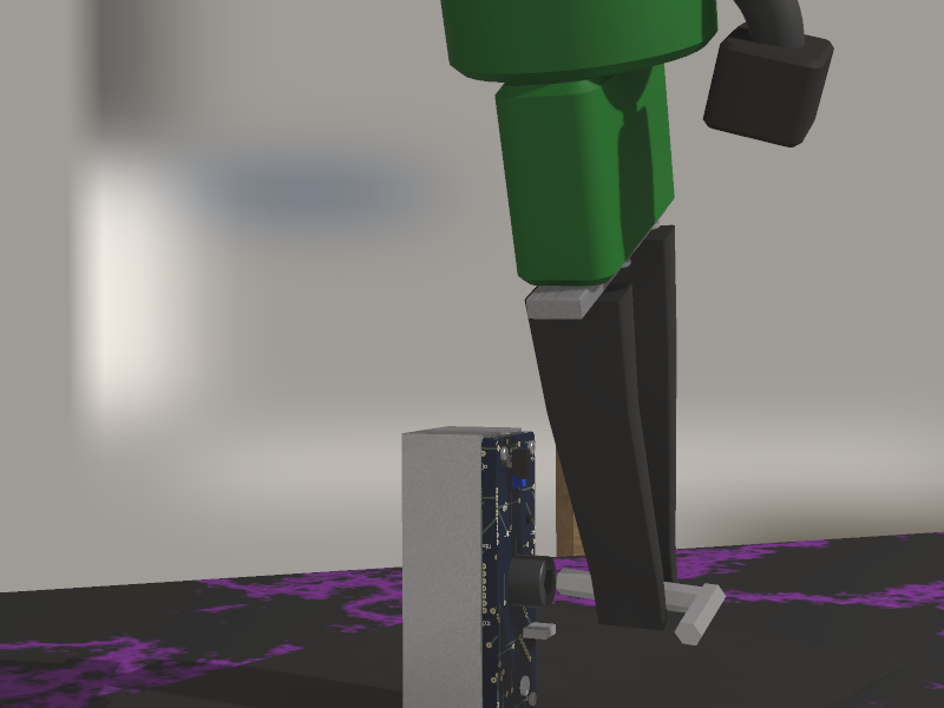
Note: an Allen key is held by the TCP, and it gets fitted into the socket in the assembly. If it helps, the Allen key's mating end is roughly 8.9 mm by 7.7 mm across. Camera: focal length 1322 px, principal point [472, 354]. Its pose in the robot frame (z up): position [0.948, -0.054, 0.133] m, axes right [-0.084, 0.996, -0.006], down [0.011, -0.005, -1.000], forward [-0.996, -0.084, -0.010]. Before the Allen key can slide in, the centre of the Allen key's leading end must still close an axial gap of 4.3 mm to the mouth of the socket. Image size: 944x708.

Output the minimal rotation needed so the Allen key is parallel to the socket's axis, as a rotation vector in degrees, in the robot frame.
[2, -1, 8]

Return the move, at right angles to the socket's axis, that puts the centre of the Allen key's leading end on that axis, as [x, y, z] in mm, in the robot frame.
[-0.2, 0.1, -0.7]

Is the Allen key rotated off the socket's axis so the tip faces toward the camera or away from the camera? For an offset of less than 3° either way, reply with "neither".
Away

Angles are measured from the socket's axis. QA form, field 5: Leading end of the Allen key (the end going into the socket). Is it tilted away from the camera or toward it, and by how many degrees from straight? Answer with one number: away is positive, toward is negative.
7.1°

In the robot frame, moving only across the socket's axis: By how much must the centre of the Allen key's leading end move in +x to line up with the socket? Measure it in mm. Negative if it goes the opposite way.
-0.2

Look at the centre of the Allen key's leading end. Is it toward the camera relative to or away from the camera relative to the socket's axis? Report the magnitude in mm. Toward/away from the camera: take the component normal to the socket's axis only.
Toward, 0.4 mm

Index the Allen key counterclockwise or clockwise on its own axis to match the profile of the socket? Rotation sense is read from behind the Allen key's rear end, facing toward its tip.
Clockwise

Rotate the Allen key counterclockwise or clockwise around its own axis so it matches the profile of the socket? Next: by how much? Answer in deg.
Clockwise, 22.6°

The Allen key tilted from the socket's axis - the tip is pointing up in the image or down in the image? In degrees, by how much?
Up, 3.7°

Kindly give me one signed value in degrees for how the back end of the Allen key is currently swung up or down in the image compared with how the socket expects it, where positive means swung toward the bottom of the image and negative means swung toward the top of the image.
+3.7°

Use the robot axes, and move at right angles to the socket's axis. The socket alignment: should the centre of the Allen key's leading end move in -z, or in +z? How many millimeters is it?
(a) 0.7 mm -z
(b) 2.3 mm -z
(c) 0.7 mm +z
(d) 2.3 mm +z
a

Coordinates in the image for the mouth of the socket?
[548, 582]

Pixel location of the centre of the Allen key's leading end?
[560, 581]

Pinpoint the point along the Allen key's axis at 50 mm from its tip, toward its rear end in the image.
[701, 600]

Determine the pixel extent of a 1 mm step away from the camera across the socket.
1.0

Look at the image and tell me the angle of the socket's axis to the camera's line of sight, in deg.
71.1°

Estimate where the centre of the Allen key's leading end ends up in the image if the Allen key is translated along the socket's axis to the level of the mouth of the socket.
[548, 580]

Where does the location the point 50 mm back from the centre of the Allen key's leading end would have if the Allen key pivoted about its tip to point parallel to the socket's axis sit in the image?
[707, 590]

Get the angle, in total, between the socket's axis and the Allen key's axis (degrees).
8.0°

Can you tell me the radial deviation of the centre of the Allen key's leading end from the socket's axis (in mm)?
0.7 mm
